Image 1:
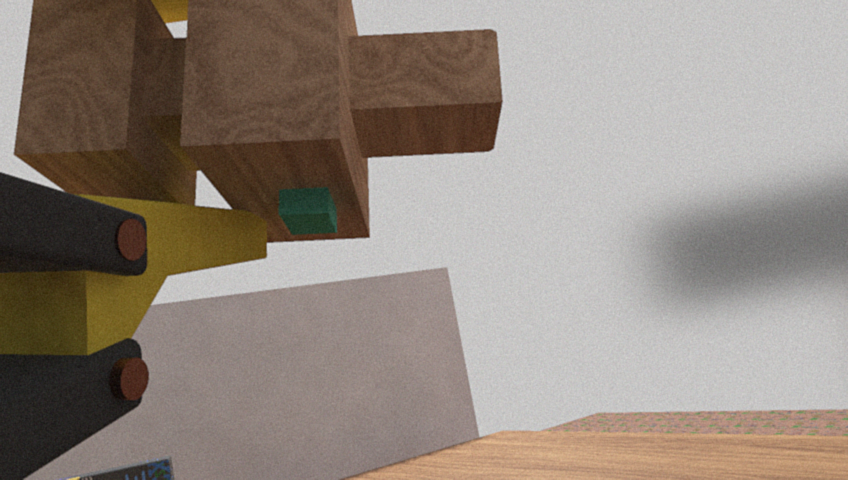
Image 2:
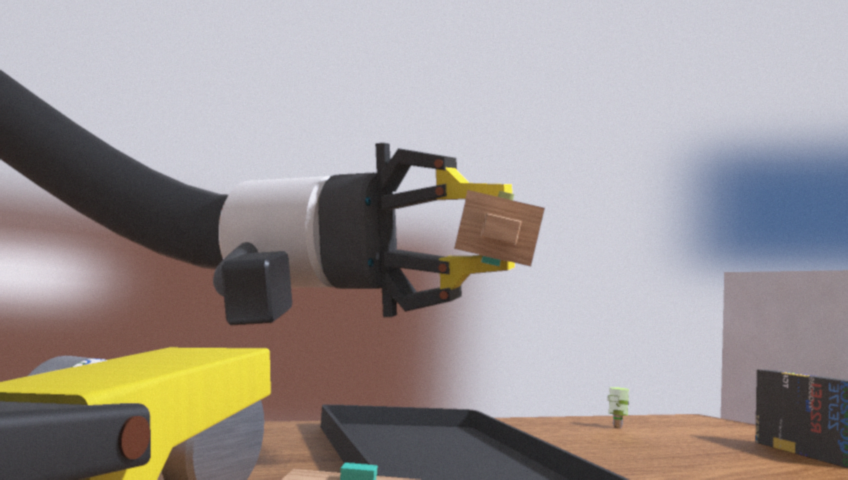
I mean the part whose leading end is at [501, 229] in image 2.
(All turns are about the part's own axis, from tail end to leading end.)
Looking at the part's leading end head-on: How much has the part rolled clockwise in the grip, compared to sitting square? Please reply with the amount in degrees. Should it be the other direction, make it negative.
15
